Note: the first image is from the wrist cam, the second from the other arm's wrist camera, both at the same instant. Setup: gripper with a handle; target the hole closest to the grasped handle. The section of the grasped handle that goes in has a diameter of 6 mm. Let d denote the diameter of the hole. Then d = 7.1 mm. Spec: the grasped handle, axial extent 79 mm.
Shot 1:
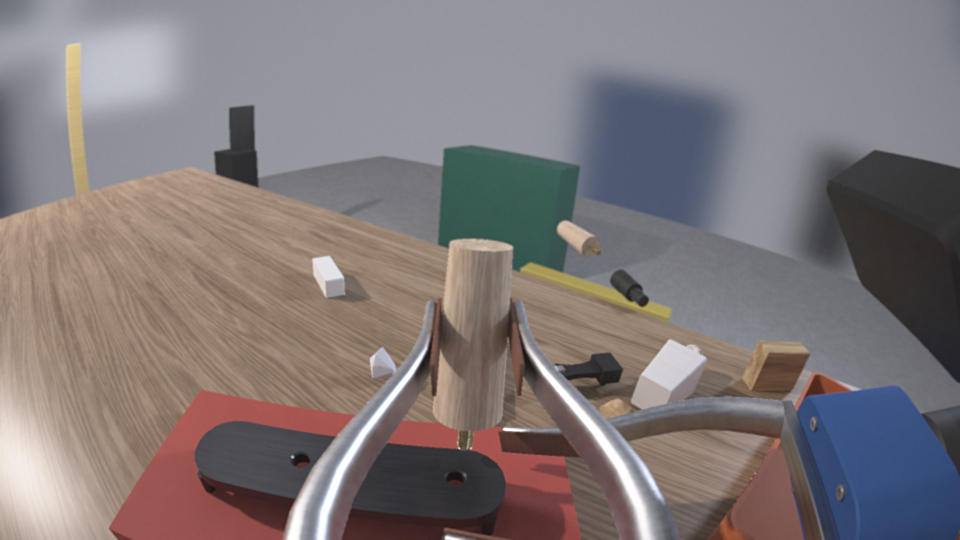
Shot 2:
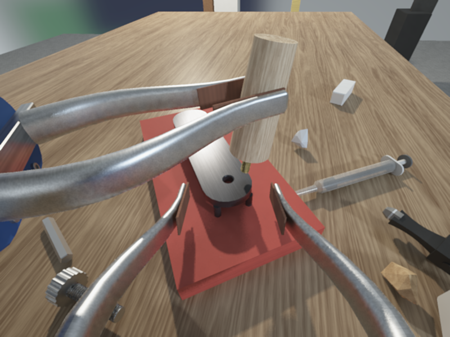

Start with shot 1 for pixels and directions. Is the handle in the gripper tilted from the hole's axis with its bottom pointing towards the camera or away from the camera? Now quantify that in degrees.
10 degrees towards

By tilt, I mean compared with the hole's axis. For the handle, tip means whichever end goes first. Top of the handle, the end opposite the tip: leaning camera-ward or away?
Away

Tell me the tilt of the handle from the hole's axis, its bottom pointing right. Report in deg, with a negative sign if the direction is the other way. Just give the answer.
+1

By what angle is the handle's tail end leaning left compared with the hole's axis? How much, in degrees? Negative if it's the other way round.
+1

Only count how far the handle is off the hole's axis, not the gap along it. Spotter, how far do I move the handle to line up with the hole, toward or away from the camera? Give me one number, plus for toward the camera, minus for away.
+11.2 mm

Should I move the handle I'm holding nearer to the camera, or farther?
I should move it nearer.

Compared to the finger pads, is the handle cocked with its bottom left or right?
left
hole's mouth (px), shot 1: (455, 477)
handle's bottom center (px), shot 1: (464, 446)
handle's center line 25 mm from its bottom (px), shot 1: (469, 392)
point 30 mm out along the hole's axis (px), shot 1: (461, 422)
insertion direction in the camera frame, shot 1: [-0.08, 0.91, 0.41]
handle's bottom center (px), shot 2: (244, 170)
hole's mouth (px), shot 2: (228, 179)
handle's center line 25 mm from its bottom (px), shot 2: (252, 139)
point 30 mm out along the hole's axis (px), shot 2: (226, 144)
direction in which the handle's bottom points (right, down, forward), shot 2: [-0.13, 0.77, 0.62]
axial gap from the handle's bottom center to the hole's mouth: 6.2 mm
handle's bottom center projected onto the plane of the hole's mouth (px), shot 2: (244, 177)
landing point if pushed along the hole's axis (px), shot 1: (463, 456)
